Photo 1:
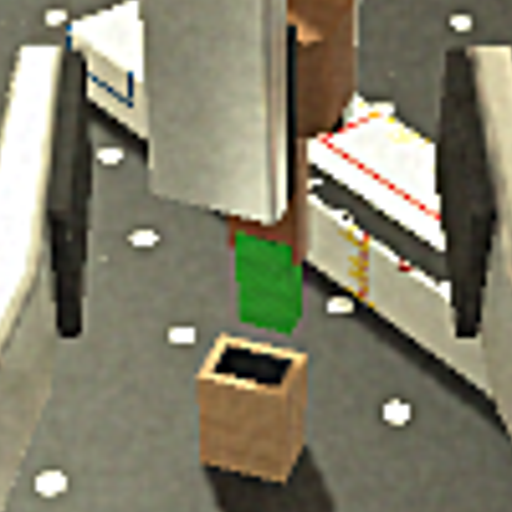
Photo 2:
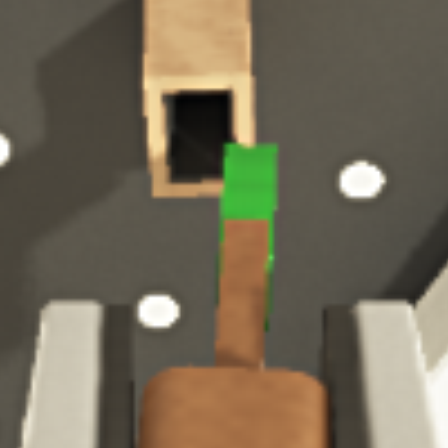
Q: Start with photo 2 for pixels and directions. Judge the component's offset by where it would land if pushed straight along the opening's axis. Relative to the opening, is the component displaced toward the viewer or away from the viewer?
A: Away from the viewer
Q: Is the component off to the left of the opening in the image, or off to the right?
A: It's off to the right.
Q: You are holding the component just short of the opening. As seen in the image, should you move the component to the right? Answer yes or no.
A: No
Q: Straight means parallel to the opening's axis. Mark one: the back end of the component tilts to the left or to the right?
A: left
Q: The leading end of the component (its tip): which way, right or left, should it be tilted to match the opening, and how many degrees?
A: Left, 3°
